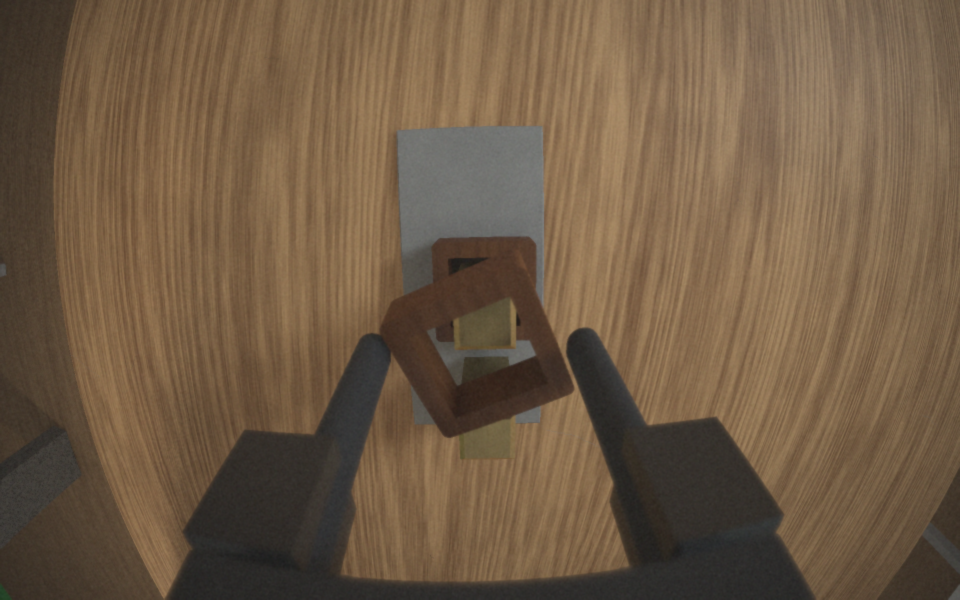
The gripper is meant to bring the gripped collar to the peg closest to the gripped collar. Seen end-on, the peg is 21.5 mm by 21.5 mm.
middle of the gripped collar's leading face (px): (479, 333)
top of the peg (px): (484, 321)
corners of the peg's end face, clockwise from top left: (458, 297), (510, 296), (510, 345), (459, 346)
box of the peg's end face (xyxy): [458, 296, 510, 346]
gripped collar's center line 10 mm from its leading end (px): (480, 348)
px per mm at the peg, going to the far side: 2.8
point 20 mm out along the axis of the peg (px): (484, 342)
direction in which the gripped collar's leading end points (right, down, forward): [-0.02, -0.38, 0.92]
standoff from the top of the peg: 7 mm
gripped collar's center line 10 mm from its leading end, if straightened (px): (479, 344)
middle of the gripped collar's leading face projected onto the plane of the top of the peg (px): (480, 327)

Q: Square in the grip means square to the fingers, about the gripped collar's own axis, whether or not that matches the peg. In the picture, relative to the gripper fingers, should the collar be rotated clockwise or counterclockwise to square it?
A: It should be rotated clockwise.

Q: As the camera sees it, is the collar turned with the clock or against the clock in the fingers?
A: against

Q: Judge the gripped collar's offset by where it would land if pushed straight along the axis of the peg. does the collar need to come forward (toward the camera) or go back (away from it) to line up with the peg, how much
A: forward, 2 mm

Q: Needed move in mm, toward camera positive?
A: 2 mm

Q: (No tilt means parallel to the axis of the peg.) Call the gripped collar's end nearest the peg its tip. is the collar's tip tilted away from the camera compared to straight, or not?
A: no

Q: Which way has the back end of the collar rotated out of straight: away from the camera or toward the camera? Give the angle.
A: Away from the camera, 7.7°

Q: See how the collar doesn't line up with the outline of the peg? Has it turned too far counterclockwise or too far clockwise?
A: counterclockwise

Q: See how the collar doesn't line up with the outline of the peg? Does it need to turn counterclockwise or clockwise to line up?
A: clockwise

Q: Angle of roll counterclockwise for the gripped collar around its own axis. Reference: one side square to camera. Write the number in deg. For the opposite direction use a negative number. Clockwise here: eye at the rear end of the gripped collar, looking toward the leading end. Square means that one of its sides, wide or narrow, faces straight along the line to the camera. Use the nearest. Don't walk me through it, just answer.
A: +22.1

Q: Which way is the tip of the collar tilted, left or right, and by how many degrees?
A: Left, 1.7 degrees
